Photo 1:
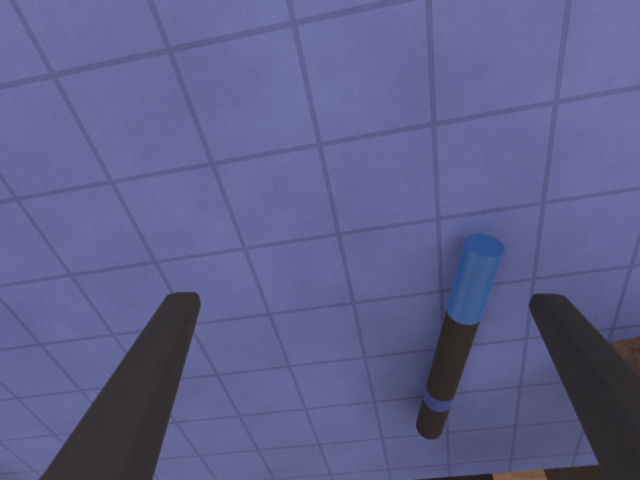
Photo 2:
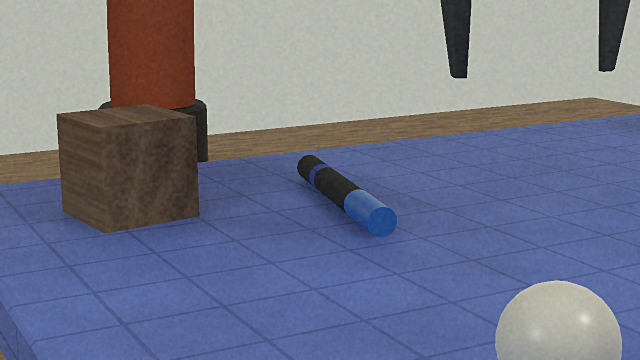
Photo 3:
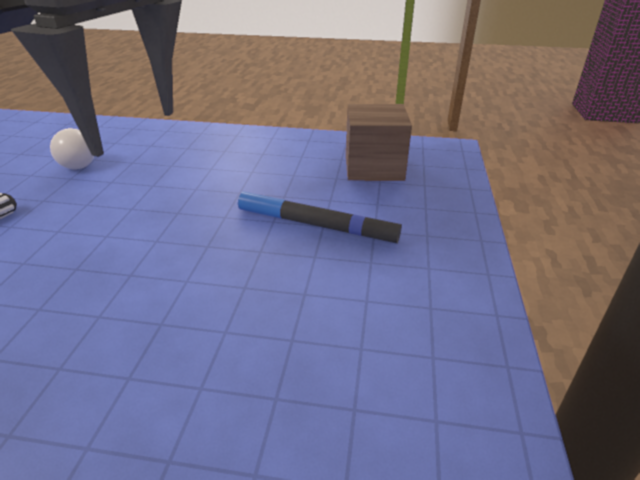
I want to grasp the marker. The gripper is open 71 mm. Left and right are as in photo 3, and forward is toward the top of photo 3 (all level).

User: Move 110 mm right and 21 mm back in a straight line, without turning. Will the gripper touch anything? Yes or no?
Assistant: No
